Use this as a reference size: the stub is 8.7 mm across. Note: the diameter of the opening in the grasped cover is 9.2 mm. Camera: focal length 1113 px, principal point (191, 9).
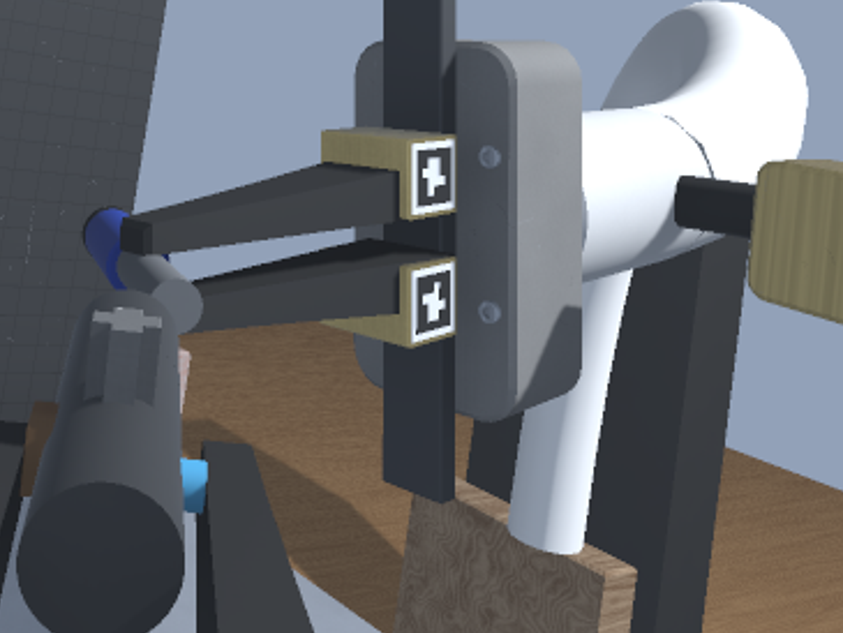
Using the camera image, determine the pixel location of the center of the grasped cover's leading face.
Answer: (125, 341)

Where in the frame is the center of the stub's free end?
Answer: (175, 306)

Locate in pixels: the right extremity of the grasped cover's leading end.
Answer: (178, 341)

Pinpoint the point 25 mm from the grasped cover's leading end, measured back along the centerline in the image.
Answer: (118, 405)

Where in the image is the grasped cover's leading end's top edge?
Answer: (125, 288)

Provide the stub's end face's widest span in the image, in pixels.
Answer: 57

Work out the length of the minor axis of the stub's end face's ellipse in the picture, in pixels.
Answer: 54

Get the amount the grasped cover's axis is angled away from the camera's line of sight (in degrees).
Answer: 19

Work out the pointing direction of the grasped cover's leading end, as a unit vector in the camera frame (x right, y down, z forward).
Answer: [-0.02, -0.04, 1.00]

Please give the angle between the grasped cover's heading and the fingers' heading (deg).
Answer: 5

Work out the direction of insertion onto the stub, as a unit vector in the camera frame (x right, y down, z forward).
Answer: [-0.19, 0.07, 0.98]

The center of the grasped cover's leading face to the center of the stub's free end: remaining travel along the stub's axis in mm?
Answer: Hard to tell when looking along the axis: roughly 0 to 15 mm. A look from the side would help.

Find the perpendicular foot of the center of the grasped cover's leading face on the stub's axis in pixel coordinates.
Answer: (177, 308)

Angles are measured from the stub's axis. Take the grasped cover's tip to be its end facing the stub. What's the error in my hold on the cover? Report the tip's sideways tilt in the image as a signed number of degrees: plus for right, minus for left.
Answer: 9°

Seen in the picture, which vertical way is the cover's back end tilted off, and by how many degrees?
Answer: Down, 6°

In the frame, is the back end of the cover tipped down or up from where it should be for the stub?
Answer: down

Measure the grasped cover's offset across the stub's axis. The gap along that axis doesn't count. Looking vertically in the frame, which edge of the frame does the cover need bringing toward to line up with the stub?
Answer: The top edge

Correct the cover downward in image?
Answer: No

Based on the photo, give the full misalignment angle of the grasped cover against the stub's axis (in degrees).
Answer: 11
